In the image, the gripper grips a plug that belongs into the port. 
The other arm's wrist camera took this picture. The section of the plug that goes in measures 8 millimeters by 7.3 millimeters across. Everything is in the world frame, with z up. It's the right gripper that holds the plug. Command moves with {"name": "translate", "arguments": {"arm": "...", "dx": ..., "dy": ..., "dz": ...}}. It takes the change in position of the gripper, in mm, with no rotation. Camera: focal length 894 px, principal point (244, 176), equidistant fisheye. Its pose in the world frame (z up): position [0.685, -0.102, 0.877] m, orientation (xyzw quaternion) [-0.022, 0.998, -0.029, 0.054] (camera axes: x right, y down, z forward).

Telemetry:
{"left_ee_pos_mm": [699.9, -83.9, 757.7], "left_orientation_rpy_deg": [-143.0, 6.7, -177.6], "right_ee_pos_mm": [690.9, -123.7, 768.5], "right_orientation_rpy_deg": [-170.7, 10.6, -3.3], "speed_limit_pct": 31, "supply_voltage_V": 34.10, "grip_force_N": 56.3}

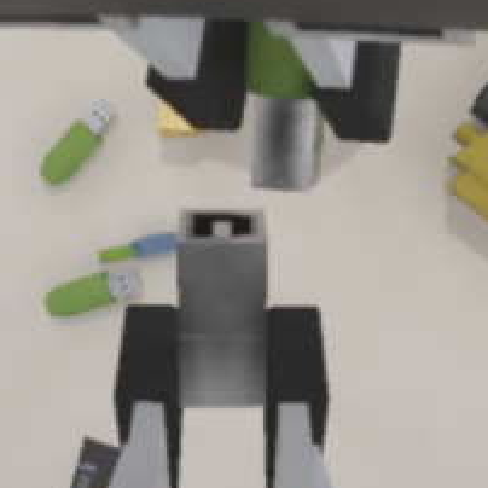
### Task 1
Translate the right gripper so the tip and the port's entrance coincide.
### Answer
{"name": "translate", "arguments": {"arm": "right", "dx": 8.1, "dy": 5.7, "dz": -0.9}}
